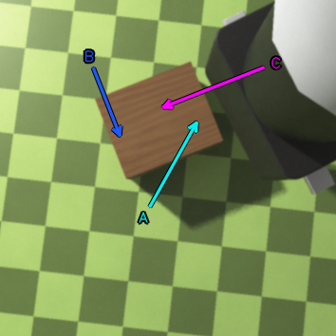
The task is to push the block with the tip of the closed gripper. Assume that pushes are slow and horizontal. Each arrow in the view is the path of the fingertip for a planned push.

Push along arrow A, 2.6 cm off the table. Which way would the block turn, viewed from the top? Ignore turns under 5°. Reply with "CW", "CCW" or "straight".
CCW

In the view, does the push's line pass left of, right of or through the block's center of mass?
Right of it

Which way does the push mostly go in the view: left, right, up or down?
up

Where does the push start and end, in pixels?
From (150, 206) to (196, 123)
